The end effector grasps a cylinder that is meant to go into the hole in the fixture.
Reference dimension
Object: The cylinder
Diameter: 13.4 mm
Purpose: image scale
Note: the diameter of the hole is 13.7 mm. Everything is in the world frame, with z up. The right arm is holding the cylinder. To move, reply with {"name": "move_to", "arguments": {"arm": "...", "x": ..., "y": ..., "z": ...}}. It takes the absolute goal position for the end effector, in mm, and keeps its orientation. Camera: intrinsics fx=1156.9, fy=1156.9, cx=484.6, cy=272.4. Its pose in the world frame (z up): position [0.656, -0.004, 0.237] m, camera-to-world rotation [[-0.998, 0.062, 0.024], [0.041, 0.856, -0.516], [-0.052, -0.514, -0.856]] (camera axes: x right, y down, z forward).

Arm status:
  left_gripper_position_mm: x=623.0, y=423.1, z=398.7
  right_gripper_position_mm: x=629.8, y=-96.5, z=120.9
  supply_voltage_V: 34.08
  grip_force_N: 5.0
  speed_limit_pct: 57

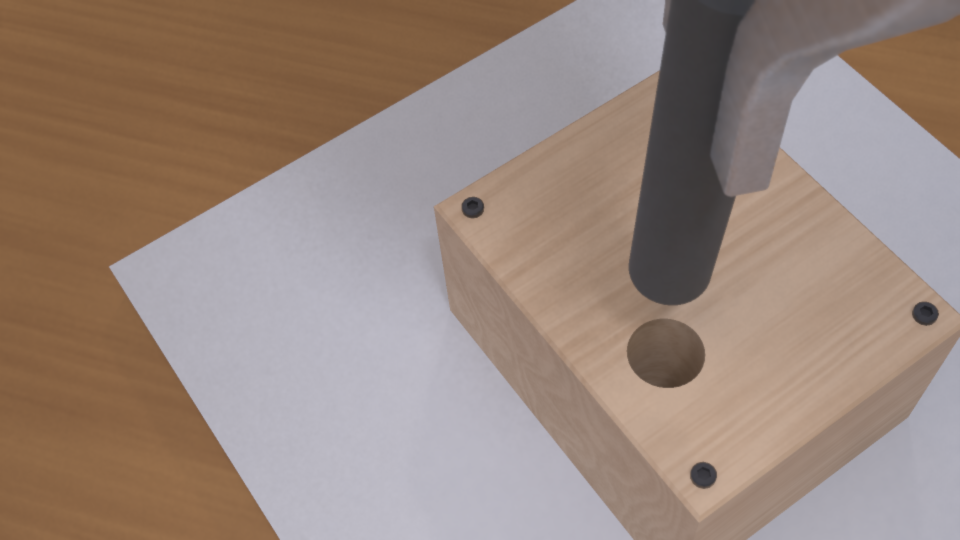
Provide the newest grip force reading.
5.0 N
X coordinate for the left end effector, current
623.0
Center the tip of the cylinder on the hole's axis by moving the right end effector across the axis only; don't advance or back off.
{"name": "move_to", "arguments": {"arm": "right", "x": 629.3, "y": -91.8, "z": 120.9}}
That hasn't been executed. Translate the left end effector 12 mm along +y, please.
{"name": "move_to", "arguments": {"arm": "left", "x": 623.0, "y": 435.1, "z": 398.7}}
